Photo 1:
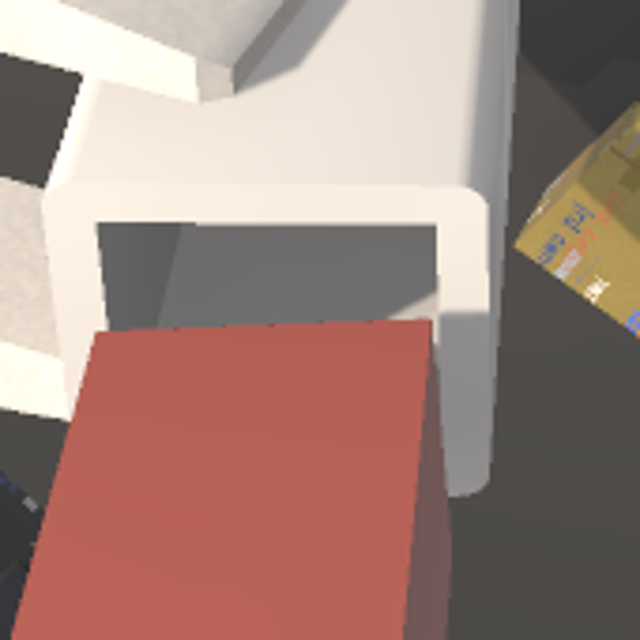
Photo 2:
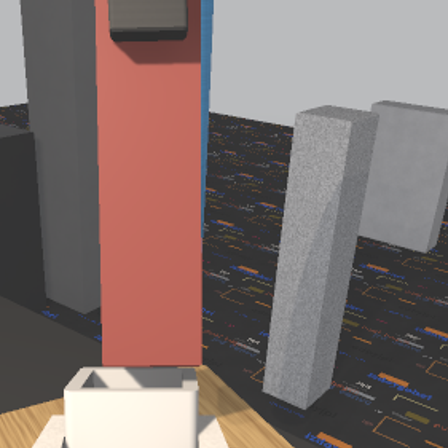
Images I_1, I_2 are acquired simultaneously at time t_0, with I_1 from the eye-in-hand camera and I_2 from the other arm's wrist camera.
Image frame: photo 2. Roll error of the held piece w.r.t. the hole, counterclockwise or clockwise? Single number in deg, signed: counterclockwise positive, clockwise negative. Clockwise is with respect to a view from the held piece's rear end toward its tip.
+3

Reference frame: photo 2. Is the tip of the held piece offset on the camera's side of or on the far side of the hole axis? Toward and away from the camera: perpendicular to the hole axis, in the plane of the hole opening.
far side

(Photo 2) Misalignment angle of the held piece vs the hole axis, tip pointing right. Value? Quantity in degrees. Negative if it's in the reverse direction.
0

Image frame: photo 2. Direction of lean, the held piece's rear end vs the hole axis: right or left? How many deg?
0 deg

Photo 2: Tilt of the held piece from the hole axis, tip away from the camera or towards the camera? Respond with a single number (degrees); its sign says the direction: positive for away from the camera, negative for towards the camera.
-1
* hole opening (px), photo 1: (274, 346)
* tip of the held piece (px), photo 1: (281, 439)
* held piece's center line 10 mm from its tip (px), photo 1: (258, 575)
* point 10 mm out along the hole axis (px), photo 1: (250, 475)
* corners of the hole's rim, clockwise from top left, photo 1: (95, 222), (436, 224), (441, 462), (122, 461)
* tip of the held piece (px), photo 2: (151, 359)
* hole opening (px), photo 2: (134, 378)
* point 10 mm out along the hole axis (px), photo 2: (134, 334)
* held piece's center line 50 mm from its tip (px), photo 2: (149, 133)
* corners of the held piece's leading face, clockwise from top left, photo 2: (109, 353), (192, 352), (199, 366), (104, 367)
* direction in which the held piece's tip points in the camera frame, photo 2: [0.01, 0.99, 0.11]
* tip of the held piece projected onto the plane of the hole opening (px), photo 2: (151, 377)
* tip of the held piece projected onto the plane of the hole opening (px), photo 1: (289, 388)

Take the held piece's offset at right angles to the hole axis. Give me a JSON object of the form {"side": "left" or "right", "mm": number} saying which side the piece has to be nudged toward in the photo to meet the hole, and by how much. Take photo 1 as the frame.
{"side": "left", "mm": 1}

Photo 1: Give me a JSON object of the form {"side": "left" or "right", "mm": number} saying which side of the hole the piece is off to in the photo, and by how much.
{"side": "right", "mm": 1}

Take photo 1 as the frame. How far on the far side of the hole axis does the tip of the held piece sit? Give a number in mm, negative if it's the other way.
+4
